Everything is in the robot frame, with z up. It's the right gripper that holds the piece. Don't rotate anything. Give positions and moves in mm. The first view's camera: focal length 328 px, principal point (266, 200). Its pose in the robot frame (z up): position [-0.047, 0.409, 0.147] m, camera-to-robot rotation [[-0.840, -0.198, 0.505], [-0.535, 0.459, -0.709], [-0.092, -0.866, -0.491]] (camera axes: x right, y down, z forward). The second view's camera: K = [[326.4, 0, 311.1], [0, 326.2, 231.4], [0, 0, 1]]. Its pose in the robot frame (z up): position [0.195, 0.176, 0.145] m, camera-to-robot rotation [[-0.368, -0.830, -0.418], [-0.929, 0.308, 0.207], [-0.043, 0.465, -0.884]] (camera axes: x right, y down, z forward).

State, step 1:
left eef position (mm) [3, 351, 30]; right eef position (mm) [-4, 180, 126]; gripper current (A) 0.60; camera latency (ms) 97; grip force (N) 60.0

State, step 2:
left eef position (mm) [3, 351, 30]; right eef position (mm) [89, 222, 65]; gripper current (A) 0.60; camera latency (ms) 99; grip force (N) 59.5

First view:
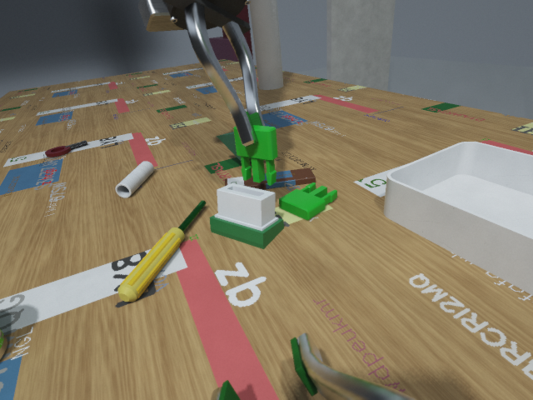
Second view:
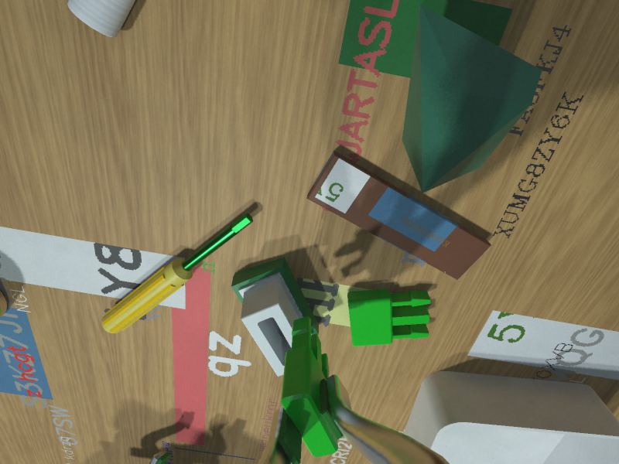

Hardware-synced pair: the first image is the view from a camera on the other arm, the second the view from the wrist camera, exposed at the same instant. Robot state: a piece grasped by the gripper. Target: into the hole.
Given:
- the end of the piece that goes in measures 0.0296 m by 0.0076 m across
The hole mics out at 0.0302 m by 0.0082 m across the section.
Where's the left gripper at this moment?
[3, 351, 30]
